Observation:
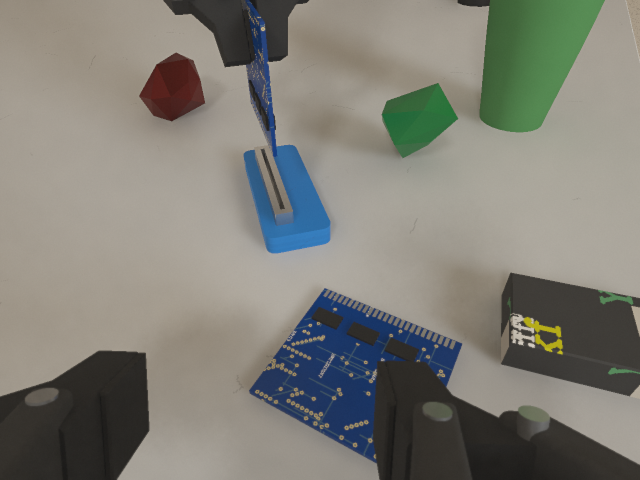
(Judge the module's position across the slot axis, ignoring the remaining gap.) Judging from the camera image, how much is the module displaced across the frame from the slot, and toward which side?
1.5 mm toward the left
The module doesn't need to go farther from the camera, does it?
No, it doesn't.
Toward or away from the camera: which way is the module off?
Away from the camera
